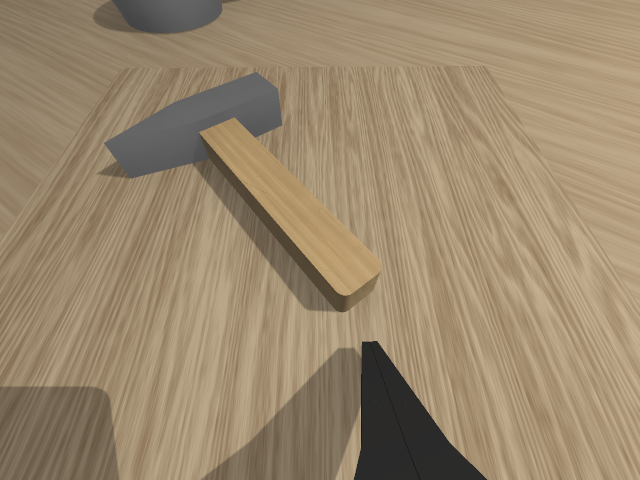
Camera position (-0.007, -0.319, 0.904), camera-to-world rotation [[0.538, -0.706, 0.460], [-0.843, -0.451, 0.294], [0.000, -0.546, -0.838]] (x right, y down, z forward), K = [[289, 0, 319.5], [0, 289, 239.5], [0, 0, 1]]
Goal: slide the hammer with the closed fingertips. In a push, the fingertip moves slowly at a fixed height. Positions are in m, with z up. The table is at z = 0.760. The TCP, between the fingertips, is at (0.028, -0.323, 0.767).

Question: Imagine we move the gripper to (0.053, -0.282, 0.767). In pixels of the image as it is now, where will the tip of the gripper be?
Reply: (321, 269)

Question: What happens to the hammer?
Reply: It slides along with almost no turn.

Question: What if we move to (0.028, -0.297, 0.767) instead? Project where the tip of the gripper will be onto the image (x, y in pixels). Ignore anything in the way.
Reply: (319, 324)

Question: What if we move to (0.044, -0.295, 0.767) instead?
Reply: (334, 296)
